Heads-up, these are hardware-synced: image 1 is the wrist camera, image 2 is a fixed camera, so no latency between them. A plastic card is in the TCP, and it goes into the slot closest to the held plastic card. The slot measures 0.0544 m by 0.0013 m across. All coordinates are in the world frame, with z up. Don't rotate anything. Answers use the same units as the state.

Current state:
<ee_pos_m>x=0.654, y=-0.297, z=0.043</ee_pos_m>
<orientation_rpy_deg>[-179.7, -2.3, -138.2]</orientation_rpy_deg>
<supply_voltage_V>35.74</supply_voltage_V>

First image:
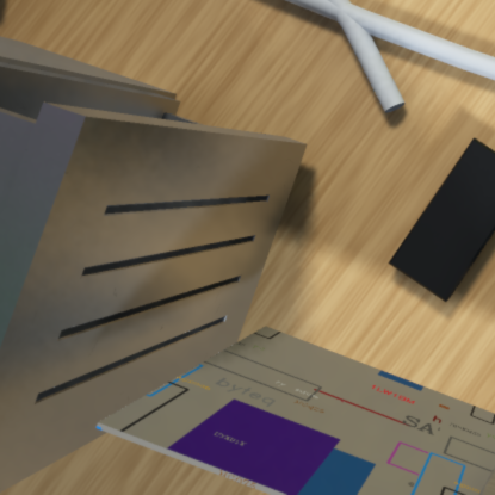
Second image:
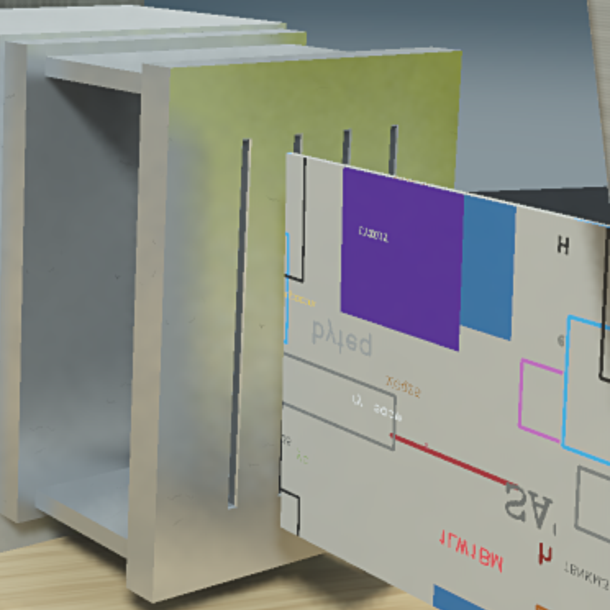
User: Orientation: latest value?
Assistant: [-179.7, -2.3, -138.2]
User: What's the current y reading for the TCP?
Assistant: -0.297
